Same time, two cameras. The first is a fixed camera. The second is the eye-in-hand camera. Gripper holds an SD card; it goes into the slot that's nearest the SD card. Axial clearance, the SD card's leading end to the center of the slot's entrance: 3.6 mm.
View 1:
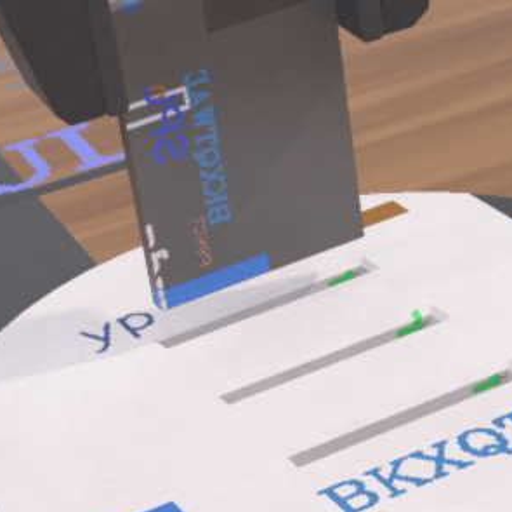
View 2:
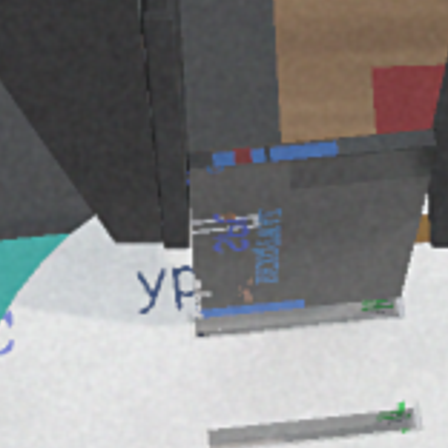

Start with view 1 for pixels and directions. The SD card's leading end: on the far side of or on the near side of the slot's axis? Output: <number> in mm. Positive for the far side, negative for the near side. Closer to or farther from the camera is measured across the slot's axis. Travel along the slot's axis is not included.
0.0
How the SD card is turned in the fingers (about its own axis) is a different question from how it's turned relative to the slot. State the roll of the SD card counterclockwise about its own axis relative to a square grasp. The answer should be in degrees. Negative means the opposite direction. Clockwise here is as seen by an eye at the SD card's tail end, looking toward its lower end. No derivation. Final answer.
+6
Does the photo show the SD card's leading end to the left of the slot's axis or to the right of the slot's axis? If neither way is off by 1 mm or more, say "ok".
ok
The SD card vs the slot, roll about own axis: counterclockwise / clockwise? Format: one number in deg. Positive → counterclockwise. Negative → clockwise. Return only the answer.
0
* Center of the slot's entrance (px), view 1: (265, 301)
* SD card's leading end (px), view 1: (260, 271)
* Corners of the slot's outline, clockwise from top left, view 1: (156, 336), (359, 259), (371, 268), (167, 345)
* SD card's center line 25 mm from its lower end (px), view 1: (224, 43)
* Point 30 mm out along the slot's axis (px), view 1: (222, 29)
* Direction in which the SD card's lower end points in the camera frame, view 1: [0.15, 0.82, 0.55]
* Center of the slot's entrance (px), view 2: (296, 314)
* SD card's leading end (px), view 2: (298, 300)
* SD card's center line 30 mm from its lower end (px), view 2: (311, 160)
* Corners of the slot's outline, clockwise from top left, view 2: (193, 315), (396, 294), (399, 313), (196, 334)
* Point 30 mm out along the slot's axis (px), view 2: (309, 180)
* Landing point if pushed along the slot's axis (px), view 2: (296, 314)
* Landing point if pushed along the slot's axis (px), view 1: (265, 301)
